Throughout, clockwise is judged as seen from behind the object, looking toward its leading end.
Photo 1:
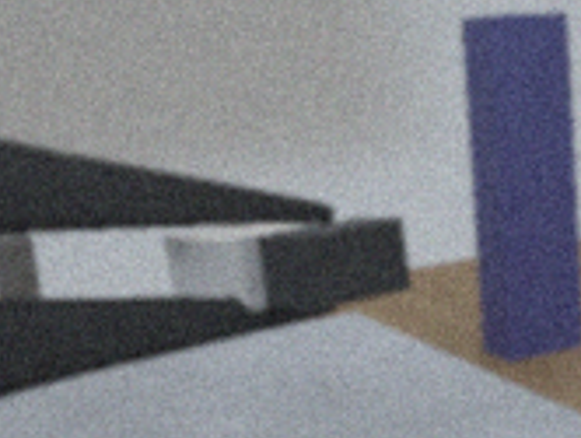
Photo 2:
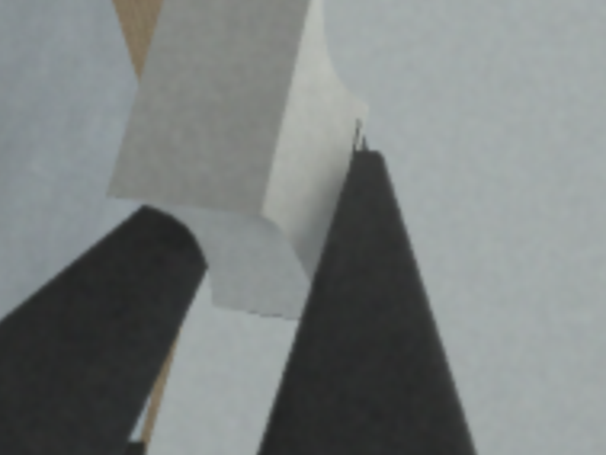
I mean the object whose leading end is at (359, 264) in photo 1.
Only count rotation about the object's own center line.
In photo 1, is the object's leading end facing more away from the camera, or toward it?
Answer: toward
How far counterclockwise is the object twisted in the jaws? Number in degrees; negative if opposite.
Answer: -7
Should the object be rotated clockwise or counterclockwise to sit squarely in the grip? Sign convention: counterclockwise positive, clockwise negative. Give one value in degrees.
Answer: +7
